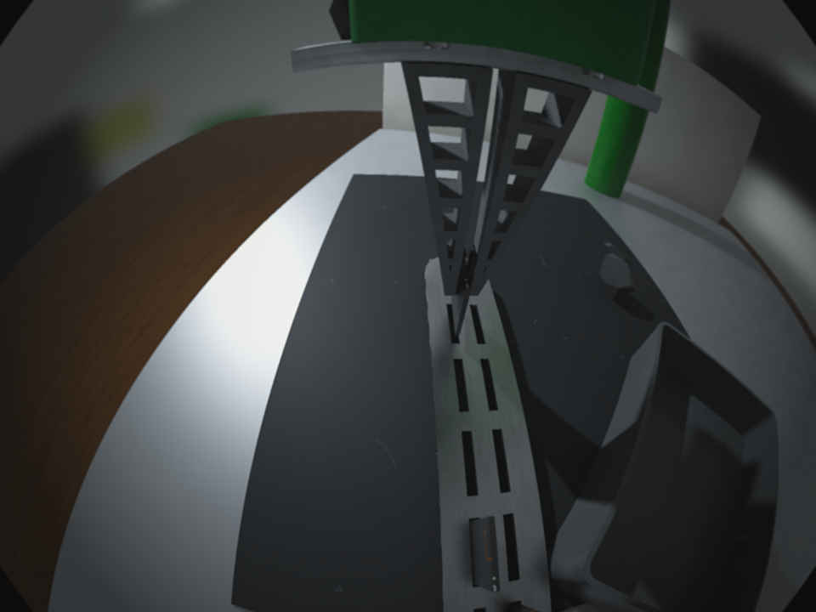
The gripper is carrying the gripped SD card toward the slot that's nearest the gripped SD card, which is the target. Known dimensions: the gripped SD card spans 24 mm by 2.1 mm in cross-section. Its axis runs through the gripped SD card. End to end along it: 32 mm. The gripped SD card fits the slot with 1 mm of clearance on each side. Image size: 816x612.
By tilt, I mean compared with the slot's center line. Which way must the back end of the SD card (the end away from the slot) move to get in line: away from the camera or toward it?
Away from the camera
